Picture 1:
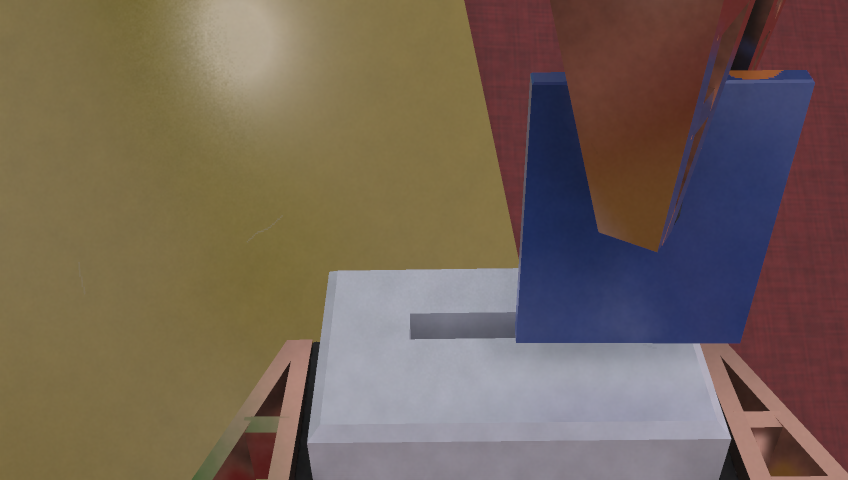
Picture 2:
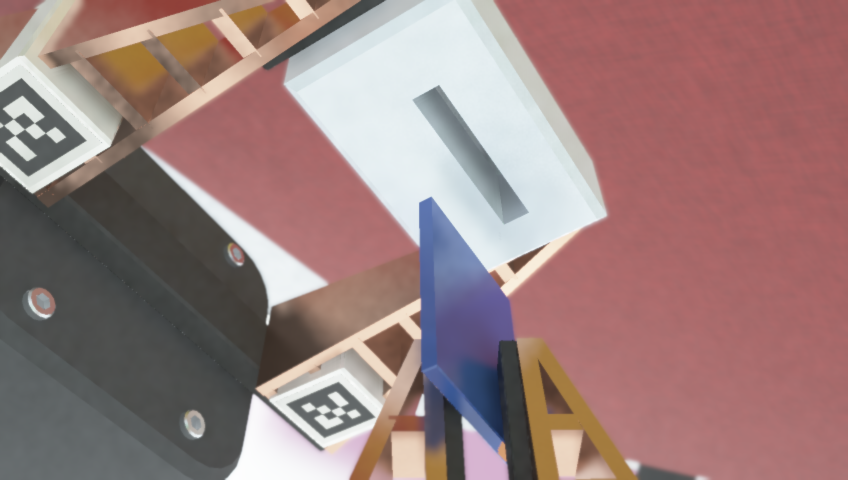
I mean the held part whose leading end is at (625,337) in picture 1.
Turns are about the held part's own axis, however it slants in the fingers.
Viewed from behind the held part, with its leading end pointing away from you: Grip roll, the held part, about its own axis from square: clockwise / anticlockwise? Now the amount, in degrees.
31 deg anticlockwise

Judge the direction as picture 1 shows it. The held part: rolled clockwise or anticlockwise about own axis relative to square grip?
Anticlockwise

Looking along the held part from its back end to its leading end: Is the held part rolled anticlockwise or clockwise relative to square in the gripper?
Anticlockwise

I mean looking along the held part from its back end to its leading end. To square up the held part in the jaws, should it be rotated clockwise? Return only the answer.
Yes
